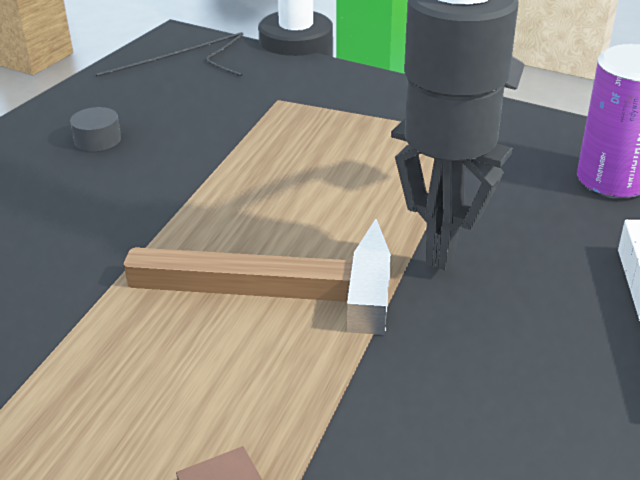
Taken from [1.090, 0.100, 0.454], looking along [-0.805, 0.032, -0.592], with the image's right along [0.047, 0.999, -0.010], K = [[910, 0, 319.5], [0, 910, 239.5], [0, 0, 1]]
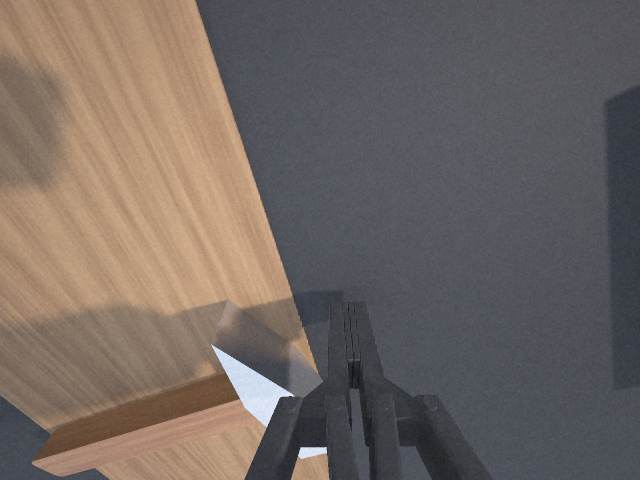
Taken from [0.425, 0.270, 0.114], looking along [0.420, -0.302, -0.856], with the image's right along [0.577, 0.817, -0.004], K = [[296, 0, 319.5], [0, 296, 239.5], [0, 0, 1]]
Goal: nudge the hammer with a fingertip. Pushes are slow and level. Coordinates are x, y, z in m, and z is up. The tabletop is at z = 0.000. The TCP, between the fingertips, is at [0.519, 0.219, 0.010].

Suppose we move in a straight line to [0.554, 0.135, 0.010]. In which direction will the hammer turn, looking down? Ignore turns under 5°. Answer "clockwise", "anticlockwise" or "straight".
straight

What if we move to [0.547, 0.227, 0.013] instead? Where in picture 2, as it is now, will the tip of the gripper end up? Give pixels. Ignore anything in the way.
[391, 346]

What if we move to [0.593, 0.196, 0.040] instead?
[390, 458]
